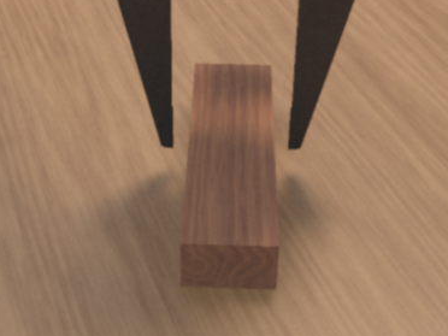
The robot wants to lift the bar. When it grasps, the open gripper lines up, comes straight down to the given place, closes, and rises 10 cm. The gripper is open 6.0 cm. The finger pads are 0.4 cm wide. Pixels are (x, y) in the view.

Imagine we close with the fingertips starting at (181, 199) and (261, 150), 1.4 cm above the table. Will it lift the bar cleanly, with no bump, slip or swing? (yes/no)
no
